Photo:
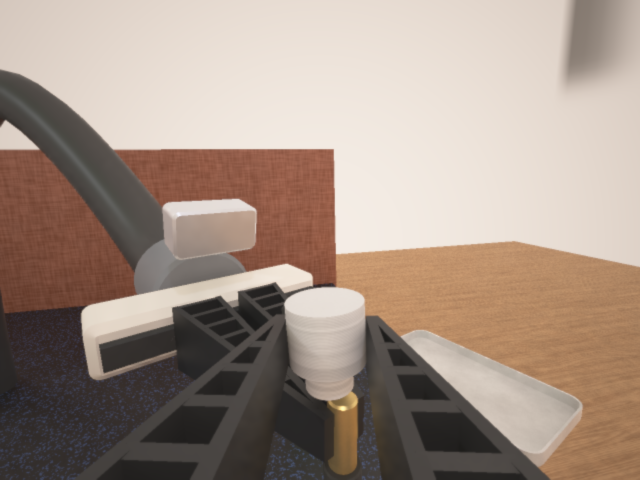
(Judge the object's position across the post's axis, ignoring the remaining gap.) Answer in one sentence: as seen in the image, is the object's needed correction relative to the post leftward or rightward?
Its needed correction is rightward.
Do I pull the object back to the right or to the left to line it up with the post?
right
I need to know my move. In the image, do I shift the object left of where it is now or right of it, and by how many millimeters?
Right of it, 5 mm
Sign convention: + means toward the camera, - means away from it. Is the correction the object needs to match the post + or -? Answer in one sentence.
The correction is +.
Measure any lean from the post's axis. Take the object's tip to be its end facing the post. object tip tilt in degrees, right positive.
3
